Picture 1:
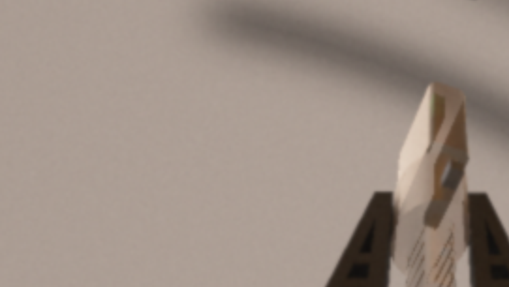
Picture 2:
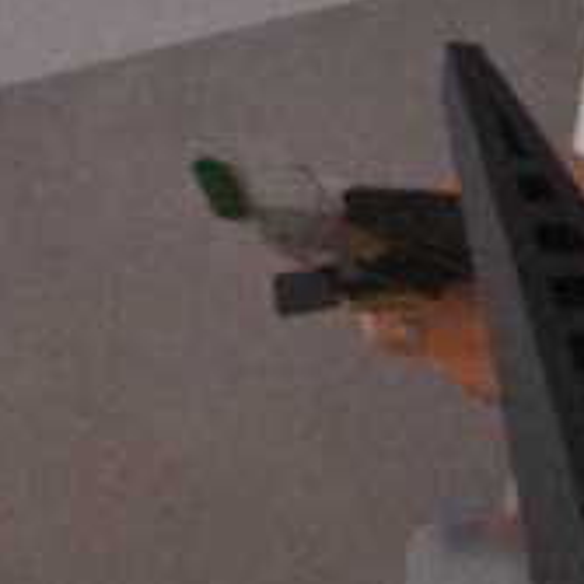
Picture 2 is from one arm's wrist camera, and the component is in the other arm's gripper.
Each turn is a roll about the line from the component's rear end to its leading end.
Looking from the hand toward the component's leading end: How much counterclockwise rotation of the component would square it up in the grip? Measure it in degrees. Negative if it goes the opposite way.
20
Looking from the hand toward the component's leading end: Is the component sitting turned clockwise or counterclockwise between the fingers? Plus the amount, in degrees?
Clockwise, 20 degrees
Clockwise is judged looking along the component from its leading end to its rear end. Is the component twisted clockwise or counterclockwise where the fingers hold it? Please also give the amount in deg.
Counterclockwise, 20 degrees
